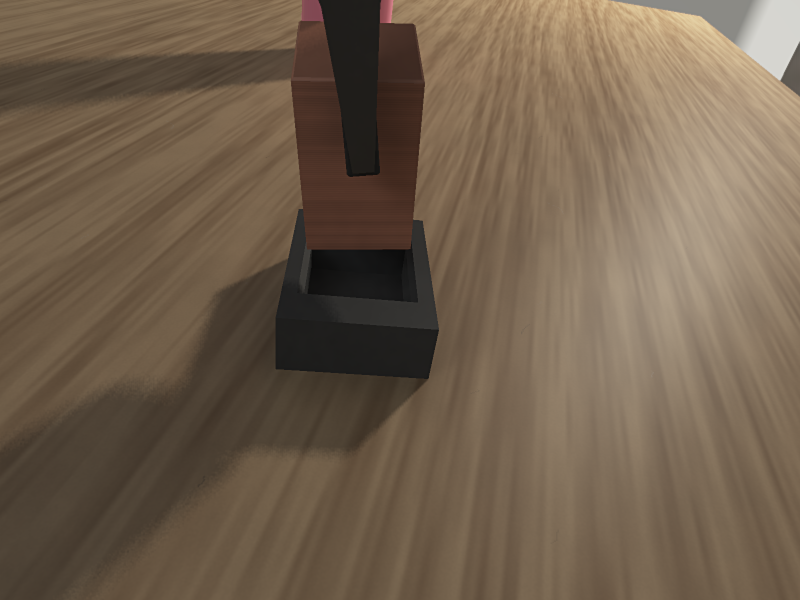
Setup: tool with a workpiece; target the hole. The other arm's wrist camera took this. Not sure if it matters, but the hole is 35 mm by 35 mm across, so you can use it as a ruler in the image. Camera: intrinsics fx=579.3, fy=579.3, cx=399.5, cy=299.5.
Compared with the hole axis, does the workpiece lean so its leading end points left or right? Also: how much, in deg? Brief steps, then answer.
Leading end at [358, 217]
10 mm back along its center line: [358, 193]
If it were straight, that would be at [361, 189]
The difference has a component of 2.3 px left
At about 3.11 px/mm, that's 2.3 / 3.11 = 0.7 mm
Its rear end leans asin(0.7 / 10) = 4° that way, so its leading end points right
=> 4 degrees right
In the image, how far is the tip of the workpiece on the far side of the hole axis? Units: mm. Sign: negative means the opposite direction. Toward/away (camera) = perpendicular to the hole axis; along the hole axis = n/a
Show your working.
Leading end at [358, 217], hole at [359, 264]
Gap along the axis ≈ 17.1 mm
Pushed straight in, it lands at [354, 260]
Its miss has a component of 4.3 px away from the camera
Scale that way ≈ 1.54 px/mm
Offset = 4.3 / 1.54 = 2.8 mm
=> +2.8
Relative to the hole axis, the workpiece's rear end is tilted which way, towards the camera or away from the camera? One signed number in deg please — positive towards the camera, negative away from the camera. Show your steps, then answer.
If it were straight, the workpiece would be seen about 62° from end-on
It's seen about 49° from end-on
Its rear end leans 62 - 49 = 13° towards the camera, so its leading end points away from the camera
=> +13
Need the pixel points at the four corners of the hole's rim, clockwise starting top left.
[312, 235], [406, 243], [411, 298], [304, 289]
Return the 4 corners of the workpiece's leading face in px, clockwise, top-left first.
[313, 187], [402, 188], [408, 249], [309, 249]
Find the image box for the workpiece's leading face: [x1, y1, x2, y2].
[309, 187, 408, 249]
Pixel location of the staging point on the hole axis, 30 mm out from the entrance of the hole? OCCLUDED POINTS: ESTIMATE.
[367, 185]
